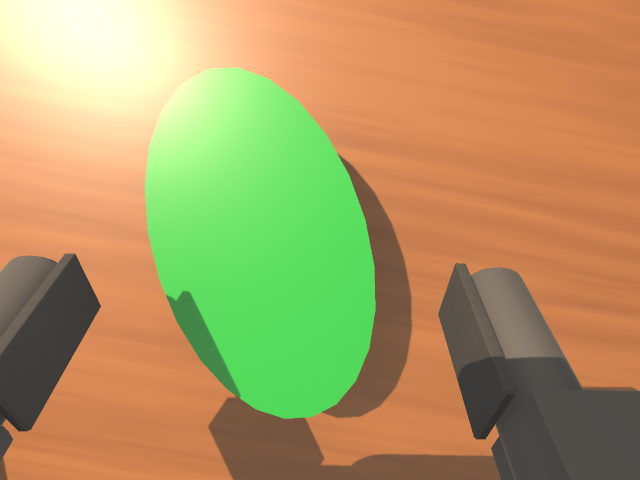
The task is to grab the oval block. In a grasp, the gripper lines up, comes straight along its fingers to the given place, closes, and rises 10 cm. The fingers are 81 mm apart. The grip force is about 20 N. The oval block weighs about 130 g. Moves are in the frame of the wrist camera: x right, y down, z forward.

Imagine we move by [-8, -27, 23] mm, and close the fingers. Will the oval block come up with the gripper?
Yes

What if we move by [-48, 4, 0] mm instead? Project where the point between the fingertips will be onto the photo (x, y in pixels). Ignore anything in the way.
[56, 302]

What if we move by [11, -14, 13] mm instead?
[317, 227]

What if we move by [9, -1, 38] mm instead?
[313, 267]

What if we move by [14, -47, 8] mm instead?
[331, 90]

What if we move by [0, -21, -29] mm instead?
[245, 170]

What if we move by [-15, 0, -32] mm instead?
[140, 310]

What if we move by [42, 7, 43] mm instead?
[410, 291]
